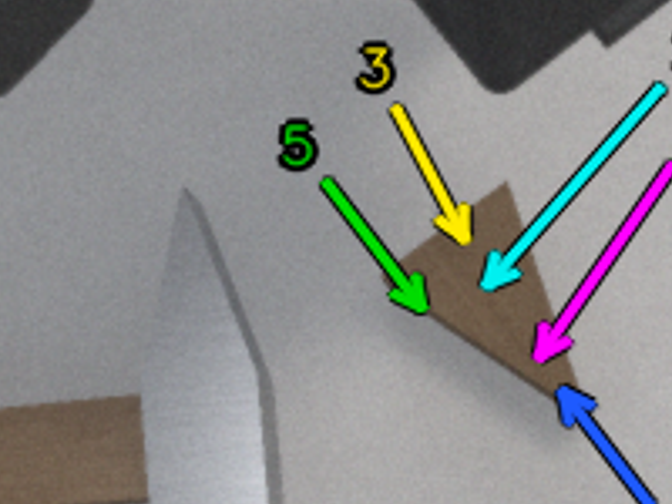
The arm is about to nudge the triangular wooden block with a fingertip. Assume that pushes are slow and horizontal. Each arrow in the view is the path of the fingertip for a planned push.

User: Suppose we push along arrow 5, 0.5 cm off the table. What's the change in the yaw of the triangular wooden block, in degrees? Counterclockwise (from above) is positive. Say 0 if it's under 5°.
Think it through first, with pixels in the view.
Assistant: The push goes from [326, 182] to [421, 307].
In the view, it goes mostly down.
The center of mass is at [493, 297].
The push's line passes left of the center of mass.
Pushing down, left of the center of mass, turns it counterclockwise.
Answer: 31
